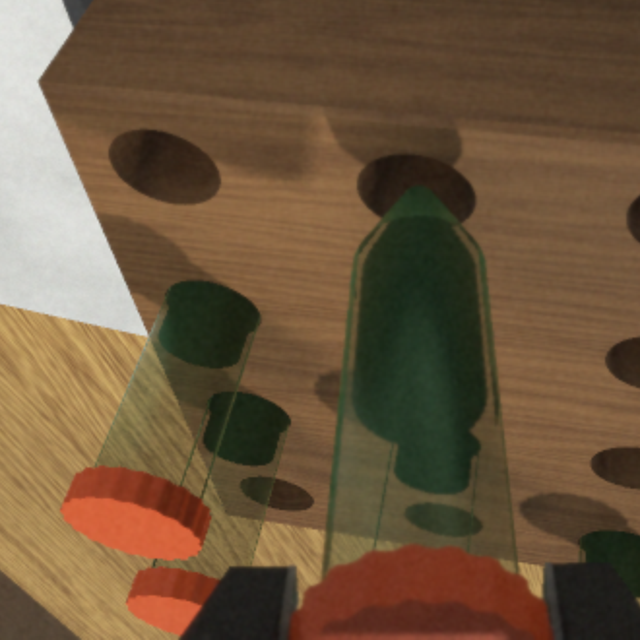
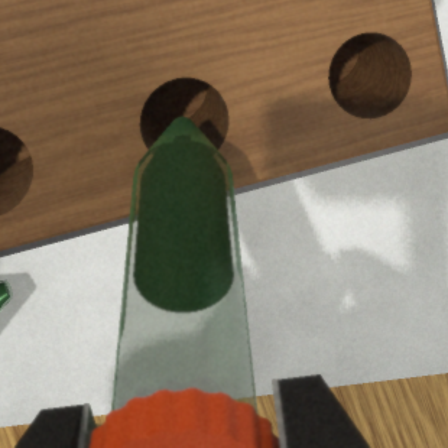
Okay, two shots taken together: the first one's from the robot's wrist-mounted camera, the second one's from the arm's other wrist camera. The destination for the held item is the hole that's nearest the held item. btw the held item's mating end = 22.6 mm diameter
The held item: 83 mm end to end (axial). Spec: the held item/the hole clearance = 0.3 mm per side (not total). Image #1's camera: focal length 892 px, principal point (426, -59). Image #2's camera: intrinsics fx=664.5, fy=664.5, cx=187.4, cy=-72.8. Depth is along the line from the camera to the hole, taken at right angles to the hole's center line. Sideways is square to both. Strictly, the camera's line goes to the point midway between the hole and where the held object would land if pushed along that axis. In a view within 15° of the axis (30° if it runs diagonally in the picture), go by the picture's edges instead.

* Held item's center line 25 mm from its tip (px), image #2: (183, 196)
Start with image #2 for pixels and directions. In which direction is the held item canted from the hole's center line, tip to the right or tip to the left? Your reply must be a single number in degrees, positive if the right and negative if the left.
12
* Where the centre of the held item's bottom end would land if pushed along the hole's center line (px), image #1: (419, 192)
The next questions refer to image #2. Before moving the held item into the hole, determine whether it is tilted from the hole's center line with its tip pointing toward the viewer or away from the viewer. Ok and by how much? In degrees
Toward, 16°
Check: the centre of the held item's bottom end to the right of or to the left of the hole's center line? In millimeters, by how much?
Left, 1 mm
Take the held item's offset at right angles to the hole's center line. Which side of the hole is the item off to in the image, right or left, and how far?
Left, 1 mm
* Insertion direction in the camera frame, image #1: [0.15, -0.60, 0.78]
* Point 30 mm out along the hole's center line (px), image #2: (201, 165)
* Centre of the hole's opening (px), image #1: (415, 194)
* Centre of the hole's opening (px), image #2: (184, 122)
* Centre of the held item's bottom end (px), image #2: (182, 125)
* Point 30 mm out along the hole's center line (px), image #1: (386, 344)
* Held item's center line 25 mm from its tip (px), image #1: (419, 291)
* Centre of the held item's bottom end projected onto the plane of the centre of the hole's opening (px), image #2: (182, 124)
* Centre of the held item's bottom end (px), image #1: (418, 197)
